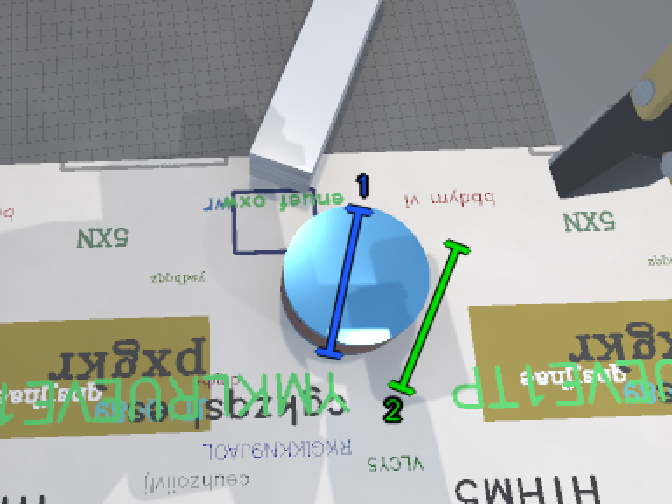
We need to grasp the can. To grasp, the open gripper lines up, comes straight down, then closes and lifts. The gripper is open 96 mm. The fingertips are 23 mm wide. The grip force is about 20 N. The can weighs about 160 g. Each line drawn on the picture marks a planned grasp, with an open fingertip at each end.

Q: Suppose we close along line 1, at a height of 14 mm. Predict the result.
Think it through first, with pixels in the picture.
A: Open fingertips: [329, 353] and [358, 210]
Way in: clear.
The fingers overlap it by 21 mm from their tips.
Width at the pads: 84 mm
Once gripped, the pads press on it head-on.
Weight: about 160 g
Center of mass: [350, 282], 4 mm horizontally from the middle of where it's gripped
The pads can hold that.
Answer: It's held firmly, and lifts cleanly.
